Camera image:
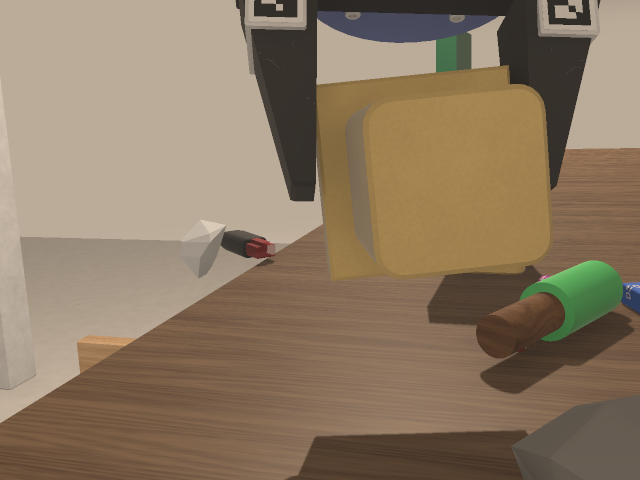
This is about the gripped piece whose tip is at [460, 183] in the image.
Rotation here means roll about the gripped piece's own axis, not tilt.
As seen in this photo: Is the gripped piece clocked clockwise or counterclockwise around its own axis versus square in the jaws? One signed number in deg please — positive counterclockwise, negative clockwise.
7
